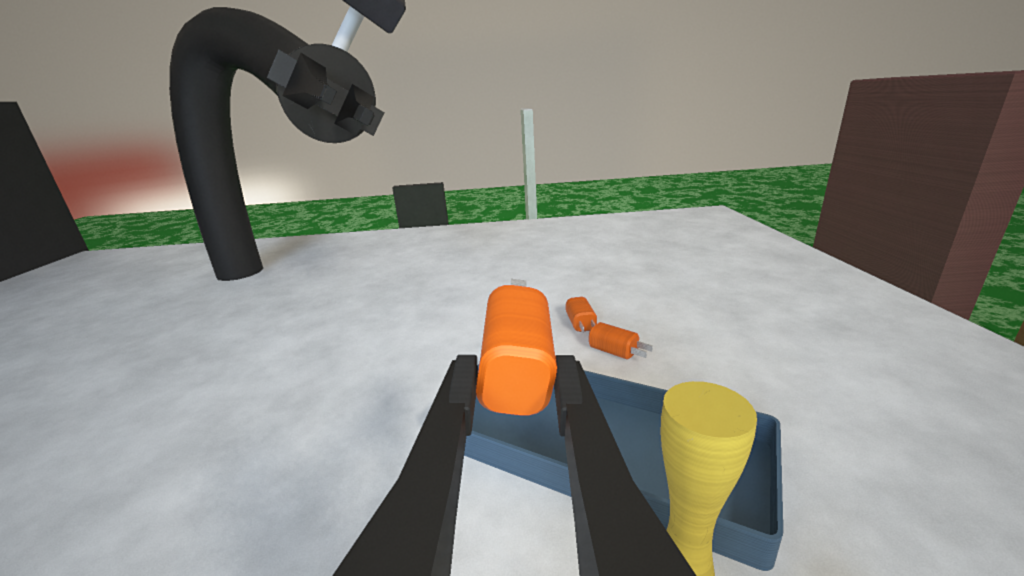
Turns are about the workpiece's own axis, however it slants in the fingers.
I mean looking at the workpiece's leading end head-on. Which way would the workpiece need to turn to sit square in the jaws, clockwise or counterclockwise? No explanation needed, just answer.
clockwise

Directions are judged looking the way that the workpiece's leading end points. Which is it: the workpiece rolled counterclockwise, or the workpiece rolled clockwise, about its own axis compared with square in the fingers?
clockwise

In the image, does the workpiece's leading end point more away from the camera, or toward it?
away

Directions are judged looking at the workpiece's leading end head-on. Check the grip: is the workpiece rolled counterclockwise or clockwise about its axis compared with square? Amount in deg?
8° counterclockwise

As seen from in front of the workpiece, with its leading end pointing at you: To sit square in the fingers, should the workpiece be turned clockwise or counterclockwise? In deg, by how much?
8° clockwise
